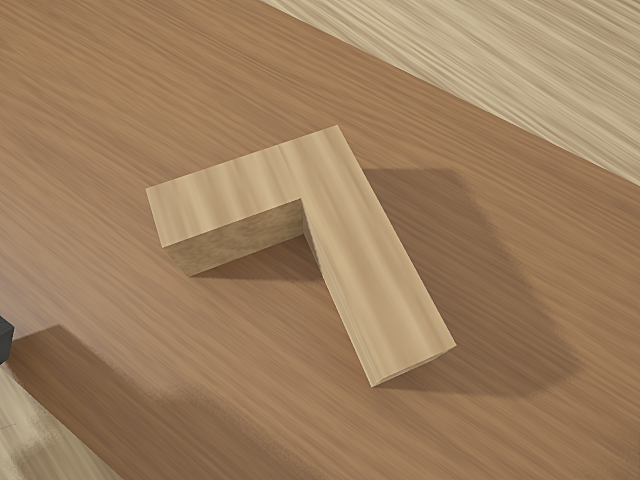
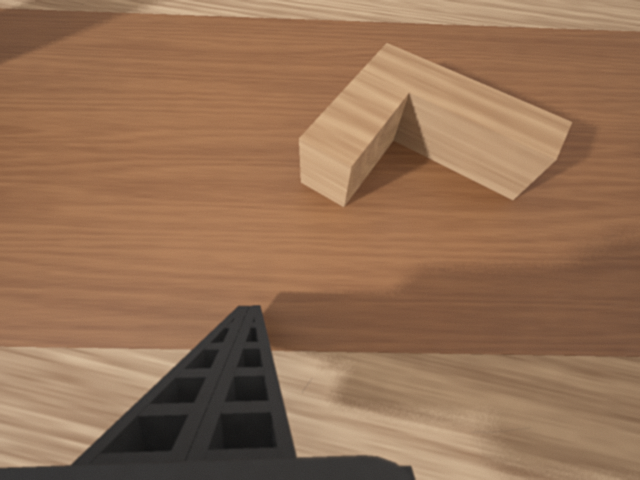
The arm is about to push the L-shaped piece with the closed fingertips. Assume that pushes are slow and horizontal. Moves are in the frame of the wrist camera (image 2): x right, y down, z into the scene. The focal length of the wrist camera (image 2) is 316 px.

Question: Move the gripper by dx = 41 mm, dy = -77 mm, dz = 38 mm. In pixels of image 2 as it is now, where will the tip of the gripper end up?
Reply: [344, 158]

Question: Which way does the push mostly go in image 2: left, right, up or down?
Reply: up

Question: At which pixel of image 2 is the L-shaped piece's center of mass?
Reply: [416, 127]

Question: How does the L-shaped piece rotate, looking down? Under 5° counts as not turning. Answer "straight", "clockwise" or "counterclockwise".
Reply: clockwise

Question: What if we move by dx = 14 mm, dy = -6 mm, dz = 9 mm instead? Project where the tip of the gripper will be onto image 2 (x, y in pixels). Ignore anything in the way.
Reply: [287, 303]
